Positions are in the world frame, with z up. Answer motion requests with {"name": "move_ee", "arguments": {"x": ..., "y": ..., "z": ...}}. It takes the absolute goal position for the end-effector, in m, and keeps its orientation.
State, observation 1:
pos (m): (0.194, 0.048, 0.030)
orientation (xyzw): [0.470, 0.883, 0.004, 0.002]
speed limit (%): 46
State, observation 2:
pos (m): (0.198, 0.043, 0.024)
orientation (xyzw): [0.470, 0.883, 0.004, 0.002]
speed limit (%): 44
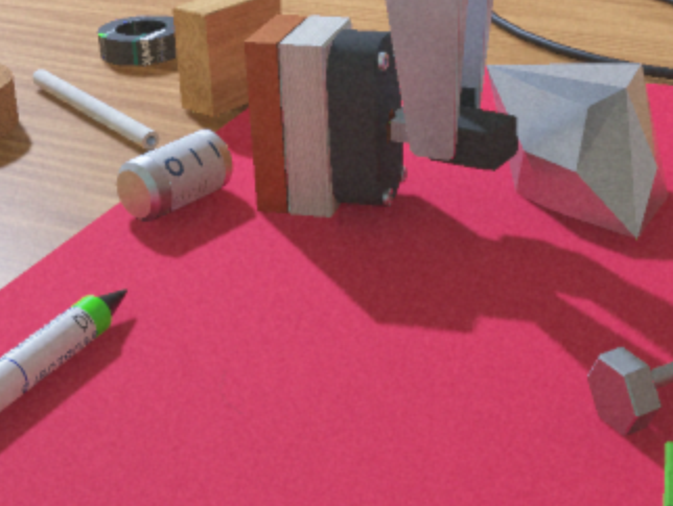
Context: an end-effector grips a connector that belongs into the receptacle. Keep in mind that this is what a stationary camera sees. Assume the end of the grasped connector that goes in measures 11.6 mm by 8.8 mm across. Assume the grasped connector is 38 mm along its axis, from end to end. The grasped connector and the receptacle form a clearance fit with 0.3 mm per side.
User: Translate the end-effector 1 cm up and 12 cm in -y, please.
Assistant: {"name": "move_ee", "arguments": {"x": 0.198, "y": -0.077, "z": 0.034}}

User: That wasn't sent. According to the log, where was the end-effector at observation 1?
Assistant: (0.194, 0.048, 0.030)
